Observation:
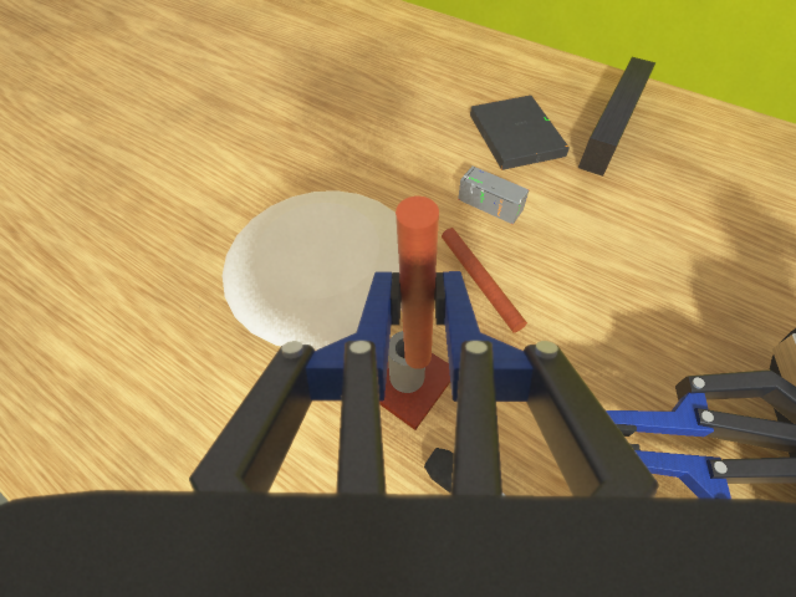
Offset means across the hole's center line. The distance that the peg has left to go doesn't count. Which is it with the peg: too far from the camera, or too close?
Too close to the camera, 24.0 mm.
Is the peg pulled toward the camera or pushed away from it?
pulled
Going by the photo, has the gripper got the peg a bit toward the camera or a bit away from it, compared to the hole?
A bit toward the camera, 24.0 mm.
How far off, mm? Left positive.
-4.9 mm
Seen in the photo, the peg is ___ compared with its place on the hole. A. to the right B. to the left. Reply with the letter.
A
